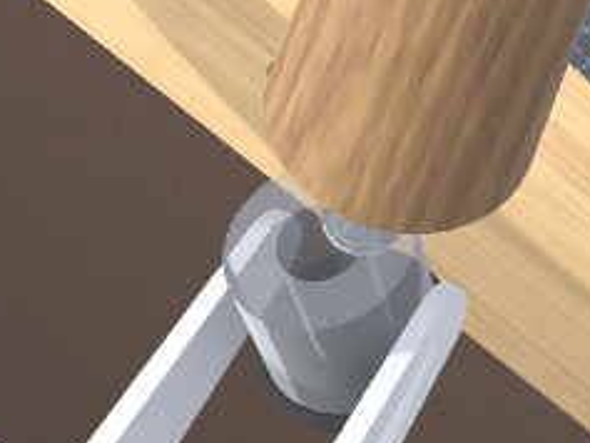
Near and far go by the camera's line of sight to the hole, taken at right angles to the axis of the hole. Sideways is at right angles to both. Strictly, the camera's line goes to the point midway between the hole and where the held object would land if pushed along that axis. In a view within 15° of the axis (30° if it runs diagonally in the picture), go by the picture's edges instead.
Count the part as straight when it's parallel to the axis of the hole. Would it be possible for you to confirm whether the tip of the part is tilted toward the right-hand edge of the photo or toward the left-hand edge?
It is tilted toward the left-hand edge.
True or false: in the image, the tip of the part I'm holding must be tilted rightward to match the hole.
True
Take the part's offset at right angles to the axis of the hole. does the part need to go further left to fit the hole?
yes
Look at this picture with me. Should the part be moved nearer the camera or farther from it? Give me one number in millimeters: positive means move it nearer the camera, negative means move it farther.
-7.8 mm
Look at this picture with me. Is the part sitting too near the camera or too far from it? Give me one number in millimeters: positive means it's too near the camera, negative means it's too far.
+7.8 mm
